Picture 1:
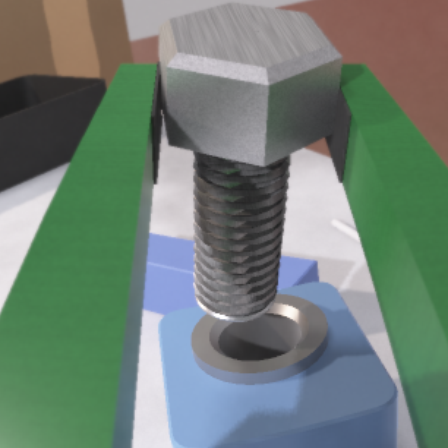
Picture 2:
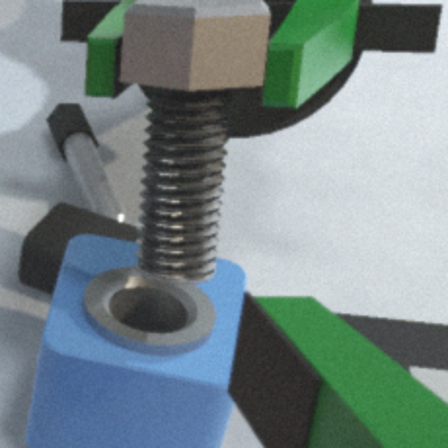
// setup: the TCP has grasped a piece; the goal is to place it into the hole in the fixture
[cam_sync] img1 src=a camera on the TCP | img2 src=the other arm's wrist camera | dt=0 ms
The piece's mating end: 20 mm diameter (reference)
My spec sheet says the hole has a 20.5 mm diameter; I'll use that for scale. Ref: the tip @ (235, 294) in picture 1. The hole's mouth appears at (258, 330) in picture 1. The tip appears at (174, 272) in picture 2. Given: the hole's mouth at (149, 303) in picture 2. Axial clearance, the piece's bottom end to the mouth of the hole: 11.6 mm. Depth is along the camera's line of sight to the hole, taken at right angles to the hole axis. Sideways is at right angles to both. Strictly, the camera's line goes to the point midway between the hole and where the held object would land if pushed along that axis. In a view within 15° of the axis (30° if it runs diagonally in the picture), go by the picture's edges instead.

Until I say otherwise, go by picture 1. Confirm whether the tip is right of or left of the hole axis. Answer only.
Left
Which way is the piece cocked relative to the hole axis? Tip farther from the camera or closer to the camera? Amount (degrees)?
14° farther
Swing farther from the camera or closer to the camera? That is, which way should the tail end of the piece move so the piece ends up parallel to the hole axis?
Farther
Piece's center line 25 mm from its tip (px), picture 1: (239, 212)
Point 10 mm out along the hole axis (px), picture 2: (156, 272)
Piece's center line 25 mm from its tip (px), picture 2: (182, 175)
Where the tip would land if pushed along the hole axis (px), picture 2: (165, 308)
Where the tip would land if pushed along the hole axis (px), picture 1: (241, 332)
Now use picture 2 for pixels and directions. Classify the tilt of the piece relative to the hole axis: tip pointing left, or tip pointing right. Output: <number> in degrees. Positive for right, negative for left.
8
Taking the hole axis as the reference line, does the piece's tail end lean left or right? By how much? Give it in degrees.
8° left
